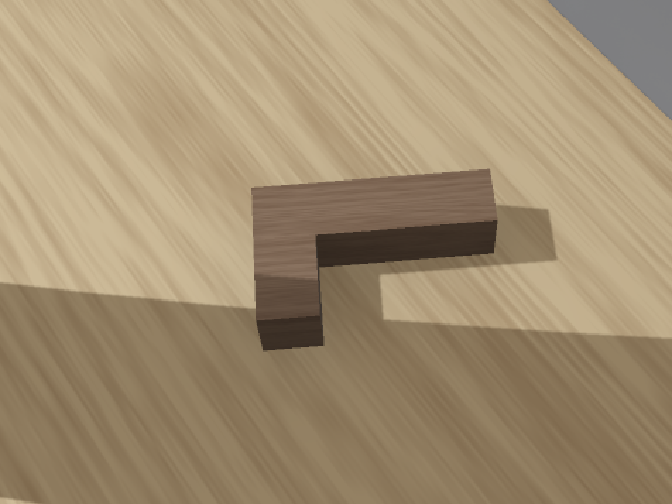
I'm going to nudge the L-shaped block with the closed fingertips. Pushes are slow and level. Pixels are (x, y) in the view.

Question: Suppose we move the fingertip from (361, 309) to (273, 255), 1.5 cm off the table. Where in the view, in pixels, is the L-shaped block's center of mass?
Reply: (352, 239)

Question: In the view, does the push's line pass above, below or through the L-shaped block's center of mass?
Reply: Below it

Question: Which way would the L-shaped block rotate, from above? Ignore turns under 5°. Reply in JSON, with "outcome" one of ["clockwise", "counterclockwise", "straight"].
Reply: {"outcome": "clockwise"}
